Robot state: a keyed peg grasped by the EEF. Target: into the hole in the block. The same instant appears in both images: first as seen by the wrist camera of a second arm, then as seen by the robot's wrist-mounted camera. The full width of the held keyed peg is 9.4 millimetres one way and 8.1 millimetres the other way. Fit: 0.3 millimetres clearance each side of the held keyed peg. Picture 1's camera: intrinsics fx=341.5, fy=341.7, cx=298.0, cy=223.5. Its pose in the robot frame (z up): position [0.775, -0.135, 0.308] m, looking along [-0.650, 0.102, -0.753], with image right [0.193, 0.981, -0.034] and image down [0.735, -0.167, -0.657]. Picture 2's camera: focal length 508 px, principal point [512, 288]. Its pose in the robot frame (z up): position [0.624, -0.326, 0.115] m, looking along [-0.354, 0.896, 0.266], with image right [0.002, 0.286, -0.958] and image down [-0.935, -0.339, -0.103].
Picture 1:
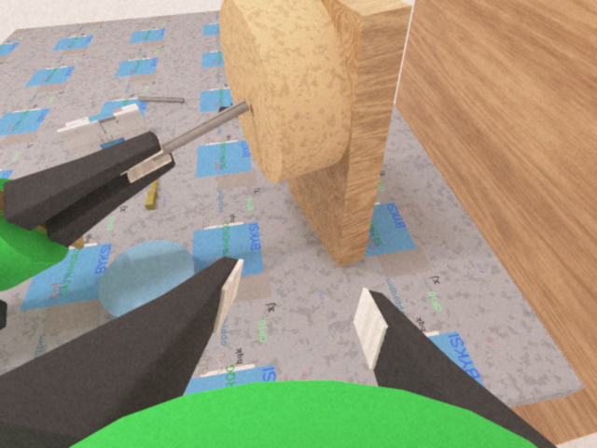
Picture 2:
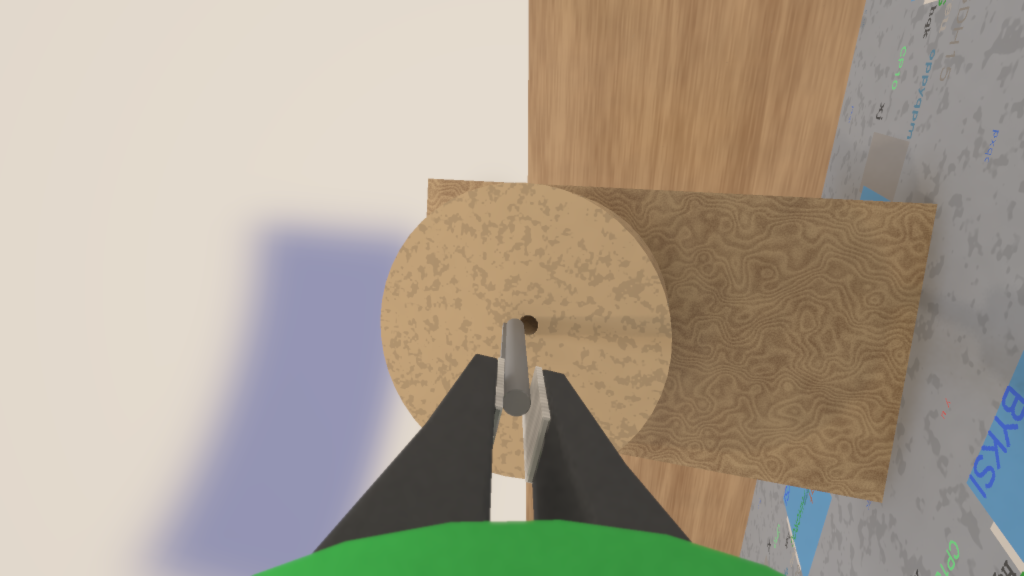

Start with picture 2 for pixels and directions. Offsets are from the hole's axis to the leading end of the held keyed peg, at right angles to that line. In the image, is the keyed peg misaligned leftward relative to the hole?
Yes
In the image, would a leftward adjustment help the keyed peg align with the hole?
No
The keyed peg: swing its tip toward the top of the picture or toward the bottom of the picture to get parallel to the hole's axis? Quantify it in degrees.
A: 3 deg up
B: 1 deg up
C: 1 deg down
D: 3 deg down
D
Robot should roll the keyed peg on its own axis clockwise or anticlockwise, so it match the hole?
anticlockwise
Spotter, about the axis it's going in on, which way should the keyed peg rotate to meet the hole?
Counterclockwise
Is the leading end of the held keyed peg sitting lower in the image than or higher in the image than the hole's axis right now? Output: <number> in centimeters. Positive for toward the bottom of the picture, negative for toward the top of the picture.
0.07
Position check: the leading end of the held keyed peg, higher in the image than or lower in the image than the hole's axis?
Lower
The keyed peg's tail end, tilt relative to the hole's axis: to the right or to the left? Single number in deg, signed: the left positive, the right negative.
-16
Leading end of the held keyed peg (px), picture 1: [247, 104]
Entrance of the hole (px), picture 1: [252, 110]
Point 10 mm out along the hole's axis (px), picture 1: [239, 114]
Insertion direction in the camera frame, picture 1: [0.91, -0.33, 0.25]
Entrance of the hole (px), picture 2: [528, 325]
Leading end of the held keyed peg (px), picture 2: [514, 327]
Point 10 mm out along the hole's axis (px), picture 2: [522, 329]
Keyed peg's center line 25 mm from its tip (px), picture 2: [515, 343]
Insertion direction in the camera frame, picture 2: [0.28, -0.12, 0.95]
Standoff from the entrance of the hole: 0.28 cm
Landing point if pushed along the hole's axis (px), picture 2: [516, 325]
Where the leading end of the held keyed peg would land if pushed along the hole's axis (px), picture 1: [250, 104]
